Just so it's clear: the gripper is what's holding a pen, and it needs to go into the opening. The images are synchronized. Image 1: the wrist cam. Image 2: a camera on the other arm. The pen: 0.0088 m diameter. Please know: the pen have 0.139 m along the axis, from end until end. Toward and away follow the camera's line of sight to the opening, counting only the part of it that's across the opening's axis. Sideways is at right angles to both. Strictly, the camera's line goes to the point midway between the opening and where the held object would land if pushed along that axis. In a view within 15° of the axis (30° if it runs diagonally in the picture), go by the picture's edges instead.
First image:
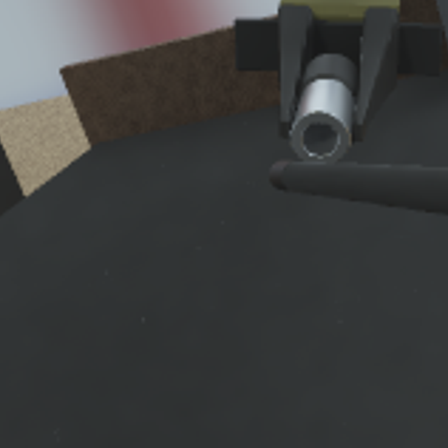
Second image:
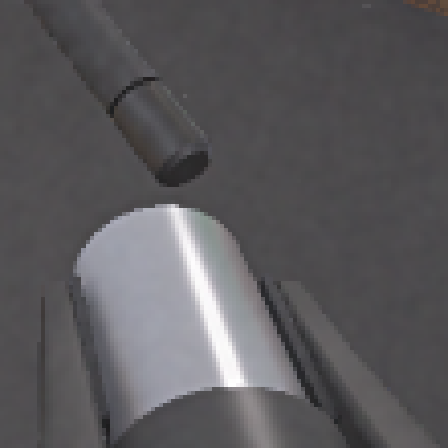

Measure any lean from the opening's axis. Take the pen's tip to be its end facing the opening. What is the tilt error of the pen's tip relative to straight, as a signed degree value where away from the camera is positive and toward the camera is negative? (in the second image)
+31°
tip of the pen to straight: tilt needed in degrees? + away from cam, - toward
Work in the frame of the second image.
-31°
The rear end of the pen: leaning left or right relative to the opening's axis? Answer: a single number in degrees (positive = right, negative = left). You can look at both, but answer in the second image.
-14
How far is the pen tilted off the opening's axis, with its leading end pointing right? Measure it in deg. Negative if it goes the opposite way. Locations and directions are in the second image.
14
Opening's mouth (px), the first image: (319, 139)
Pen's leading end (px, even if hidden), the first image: (282, 175)
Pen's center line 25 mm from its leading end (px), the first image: (311, 178)
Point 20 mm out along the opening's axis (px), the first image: (314, 164)
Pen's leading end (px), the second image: (188, 169)
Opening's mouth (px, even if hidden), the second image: (157, 279)
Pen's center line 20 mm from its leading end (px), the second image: (114, 72)
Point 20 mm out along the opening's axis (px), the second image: (131, 197)
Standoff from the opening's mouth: 28.0 mm
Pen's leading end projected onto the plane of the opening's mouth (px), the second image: (235, 279)
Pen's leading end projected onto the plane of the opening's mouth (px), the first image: (292, 138)
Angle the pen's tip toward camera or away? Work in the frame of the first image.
toward
